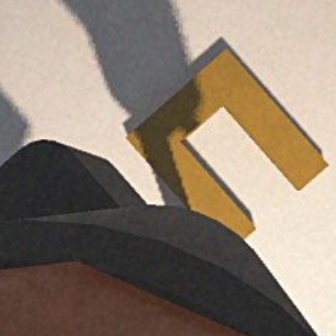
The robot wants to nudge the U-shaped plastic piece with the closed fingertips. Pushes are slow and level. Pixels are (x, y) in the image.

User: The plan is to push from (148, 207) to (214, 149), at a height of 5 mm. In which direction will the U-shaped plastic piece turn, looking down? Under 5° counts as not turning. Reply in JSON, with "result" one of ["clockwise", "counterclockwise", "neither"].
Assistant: {"result": "neither"}
